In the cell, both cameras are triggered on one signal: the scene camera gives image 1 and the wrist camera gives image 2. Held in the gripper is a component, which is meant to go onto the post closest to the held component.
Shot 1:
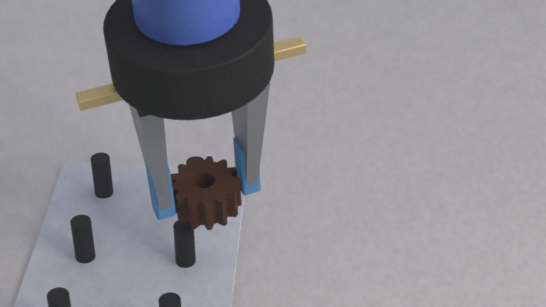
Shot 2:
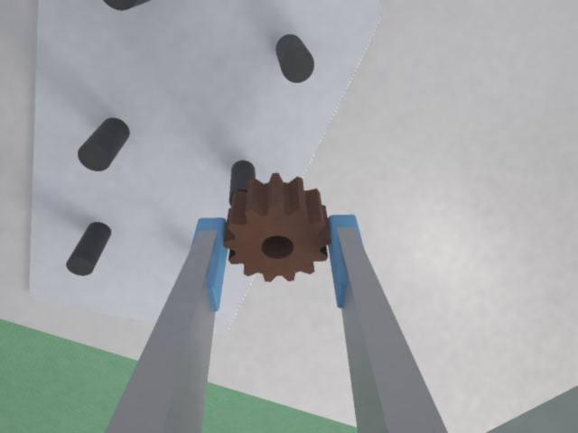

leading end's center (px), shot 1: [206, 204]
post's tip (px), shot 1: [183, 225]
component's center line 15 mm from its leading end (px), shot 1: [204, 185]
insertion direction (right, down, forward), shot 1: [-0.01, 0.79, 0.61]
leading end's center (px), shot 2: [277, 213]
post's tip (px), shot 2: [242, 201]
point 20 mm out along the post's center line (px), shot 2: [242, 230]
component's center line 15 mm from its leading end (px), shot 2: [277, 240]
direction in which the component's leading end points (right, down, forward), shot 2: [-0.02, -0.64, 0.77]
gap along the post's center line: 11.1 mm
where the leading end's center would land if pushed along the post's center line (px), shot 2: [275, 198]
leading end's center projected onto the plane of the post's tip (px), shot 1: [207, 219]

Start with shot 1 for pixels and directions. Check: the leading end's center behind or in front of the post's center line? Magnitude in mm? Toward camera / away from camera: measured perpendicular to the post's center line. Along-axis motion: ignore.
behind, 3.8 mm

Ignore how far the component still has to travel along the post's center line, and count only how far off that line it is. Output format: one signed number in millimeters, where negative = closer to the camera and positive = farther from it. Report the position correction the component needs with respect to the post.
-3.8

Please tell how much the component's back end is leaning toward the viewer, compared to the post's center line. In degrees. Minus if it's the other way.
5.6

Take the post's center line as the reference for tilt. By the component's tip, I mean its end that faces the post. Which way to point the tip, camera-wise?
Toward the camera.

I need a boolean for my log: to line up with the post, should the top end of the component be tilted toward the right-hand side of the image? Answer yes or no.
yes

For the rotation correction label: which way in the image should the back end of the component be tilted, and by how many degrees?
Right, 2.7°

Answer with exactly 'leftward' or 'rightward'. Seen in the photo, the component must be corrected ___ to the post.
leftward
